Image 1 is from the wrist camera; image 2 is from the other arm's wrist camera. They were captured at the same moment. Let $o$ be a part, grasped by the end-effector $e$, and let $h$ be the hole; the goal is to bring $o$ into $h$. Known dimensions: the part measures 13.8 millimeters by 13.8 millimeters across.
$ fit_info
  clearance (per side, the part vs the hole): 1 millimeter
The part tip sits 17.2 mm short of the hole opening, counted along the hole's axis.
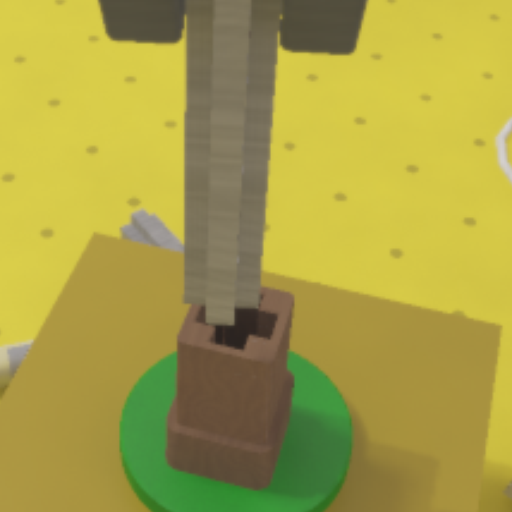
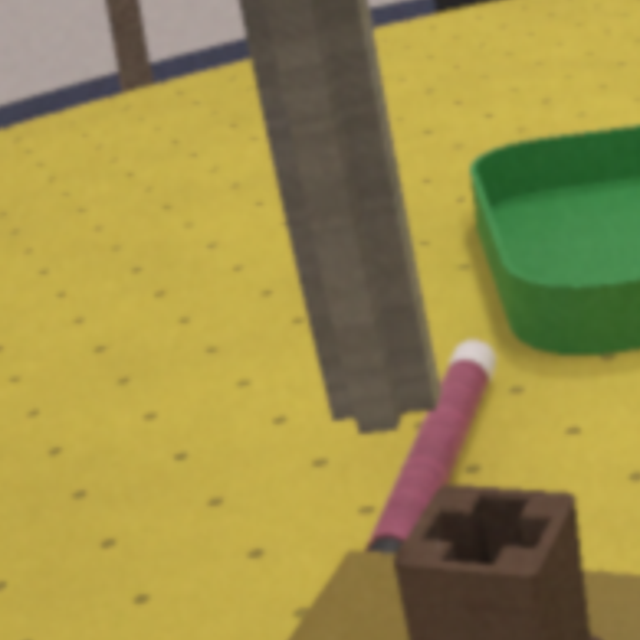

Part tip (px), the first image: (221, 296)
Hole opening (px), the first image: (237, 316)
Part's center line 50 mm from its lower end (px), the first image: (230, 85)
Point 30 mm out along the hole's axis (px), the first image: (244, 206)
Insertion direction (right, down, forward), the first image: [-0.06, 0.77, 0.64]
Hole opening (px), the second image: (485, 527)
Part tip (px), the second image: (387, 408)
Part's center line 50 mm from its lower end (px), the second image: (310, 33)
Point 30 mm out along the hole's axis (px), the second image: (456, 323)
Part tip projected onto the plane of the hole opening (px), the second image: (407, 519)
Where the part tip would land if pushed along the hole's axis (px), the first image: (218, 357)
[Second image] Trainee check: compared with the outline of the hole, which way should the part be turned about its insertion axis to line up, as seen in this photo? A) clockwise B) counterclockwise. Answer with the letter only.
A
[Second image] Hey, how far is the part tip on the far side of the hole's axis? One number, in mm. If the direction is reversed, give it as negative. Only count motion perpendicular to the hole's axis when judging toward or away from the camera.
5.4
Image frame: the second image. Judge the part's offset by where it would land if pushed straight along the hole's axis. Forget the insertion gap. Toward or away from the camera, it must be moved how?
Toward the camera
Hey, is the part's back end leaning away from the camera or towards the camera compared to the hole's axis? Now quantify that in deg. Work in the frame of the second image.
Away, 1°
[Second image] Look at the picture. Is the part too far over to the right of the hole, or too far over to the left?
left
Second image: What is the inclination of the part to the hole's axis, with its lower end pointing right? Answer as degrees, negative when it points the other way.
3
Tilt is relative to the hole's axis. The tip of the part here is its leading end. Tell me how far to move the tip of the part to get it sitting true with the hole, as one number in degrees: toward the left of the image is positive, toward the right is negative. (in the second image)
3°
